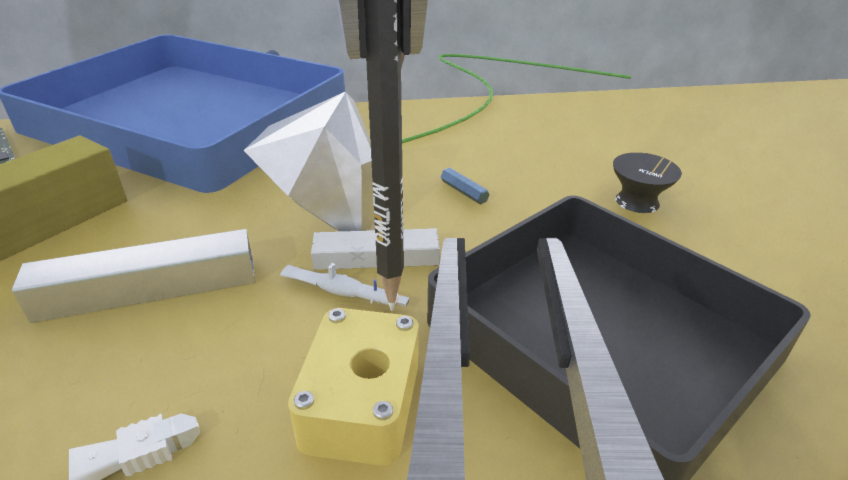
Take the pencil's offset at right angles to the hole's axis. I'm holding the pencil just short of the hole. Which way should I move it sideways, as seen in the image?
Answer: Left.
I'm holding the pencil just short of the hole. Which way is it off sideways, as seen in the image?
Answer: Right.
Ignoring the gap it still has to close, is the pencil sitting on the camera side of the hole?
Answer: No
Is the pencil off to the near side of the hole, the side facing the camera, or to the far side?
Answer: far
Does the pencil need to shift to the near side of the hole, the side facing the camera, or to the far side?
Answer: near
